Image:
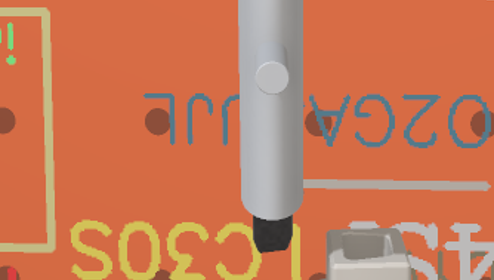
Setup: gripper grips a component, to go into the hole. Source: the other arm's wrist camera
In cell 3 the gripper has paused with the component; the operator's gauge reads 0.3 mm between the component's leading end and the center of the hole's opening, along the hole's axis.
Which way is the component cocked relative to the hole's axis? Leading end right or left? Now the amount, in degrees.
0 deg
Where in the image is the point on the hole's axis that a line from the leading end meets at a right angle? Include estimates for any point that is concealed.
[366, 242]
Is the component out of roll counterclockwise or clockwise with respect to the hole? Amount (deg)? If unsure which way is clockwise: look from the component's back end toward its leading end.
0 deg
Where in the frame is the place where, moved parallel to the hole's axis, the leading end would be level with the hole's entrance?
[272, 245]
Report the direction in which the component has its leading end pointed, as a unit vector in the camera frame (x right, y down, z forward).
[-0.01, 0.97, 0.26]
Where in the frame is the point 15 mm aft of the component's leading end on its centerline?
[271, 107]
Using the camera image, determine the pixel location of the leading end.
[272, 242]
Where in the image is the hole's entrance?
[366, 245]
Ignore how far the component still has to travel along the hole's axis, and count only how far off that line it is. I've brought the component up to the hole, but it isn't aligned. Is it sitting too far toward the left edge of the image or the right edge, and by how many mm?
The left edge, 10 mm
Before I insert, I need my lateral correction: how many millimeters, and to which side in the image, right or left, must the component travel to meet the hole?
10 mm, right
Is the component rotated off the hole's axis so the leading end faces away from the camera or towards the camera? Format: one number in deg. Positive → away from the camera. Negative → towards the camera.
4
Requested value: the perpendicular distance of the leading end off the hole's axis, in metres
0.010
